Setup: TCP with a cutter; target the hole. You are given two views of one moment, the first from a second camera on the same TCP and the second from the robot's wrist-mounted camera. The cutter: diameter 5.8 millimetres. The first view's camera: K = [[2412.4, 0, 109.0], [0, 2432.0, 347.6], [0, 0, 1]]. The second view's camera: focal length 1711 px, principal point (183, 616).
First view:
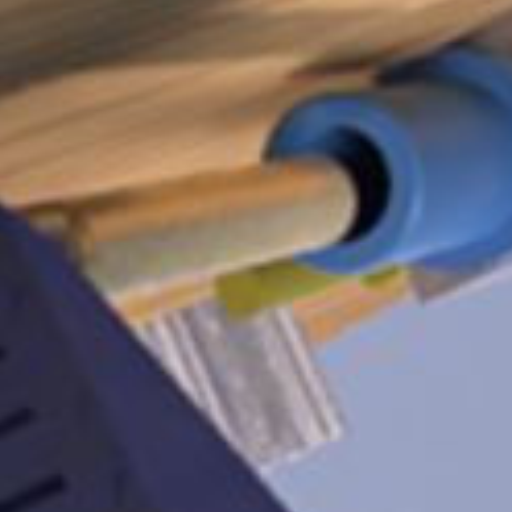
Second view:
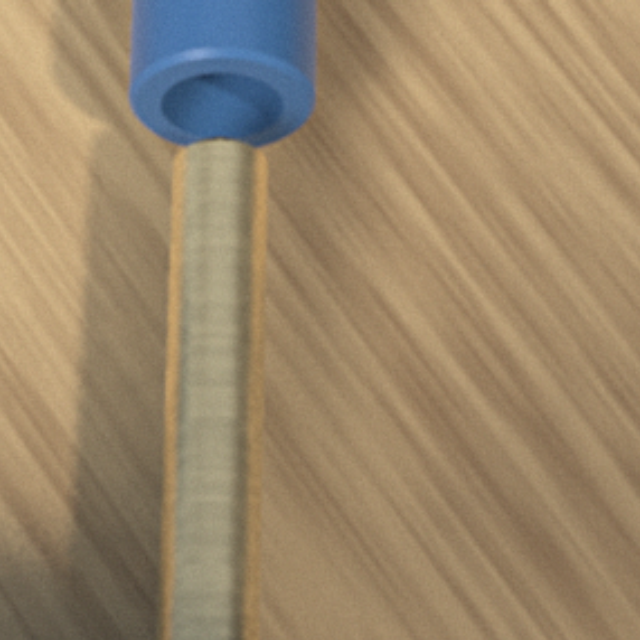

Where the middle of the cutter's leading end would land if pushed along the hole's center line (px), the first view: (341, 194)
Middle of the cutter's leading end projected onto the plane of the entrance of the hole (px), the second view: (222, 100)
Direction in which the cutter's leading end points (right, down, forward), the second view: [0.03, -0.97, 0.26]
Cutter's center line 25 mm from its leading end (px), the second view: (210, 546)
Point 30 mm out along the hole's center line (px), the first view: (103, 230)
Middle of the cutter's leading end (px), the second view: (220, 156)
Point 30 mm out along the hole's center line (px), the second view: (212, 570)
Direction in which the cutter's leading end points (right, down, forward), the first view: [0.49, -0.14, 0.86]
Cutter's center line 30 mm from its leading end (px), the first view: (75, 252)
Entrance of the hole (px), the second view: (222, 106)

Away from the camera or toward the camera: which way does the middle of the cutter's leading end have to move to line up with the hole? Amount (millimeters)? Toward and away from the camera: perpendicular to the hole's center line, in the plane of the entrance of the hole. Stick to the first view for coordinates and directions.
Away, 0.2 mm
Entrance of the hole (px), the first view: (336, 184)
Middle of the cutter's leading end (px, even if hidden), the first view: (315, 199)
